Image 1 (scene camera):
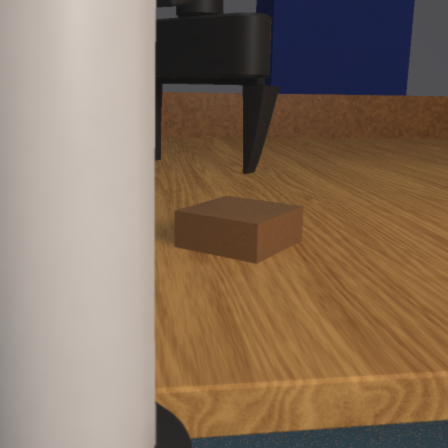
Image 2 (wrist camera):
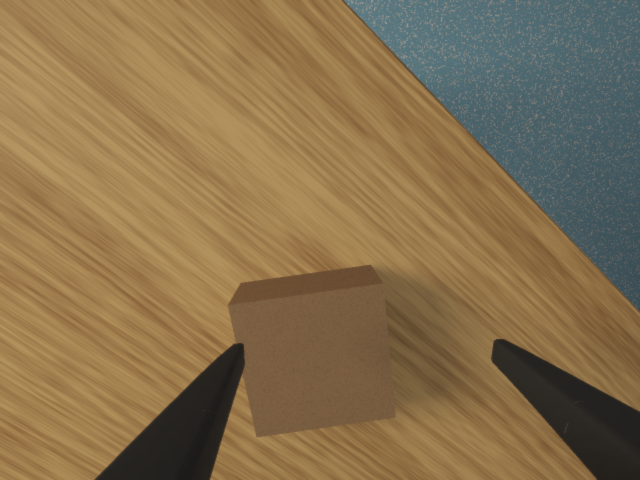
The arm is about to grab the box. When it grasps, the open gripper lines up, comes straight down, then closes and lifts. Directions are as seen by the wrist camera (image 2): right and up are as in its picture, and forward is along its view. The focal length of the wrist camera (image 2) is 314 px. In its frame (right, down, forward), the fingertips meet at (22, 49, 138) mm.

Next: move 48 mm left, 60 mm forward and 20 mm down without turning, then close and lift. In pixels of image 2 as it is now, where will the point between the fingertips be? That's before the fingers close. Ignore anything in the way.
(278, 350)

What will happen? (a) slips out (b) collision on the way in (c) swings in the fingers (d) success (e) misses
b
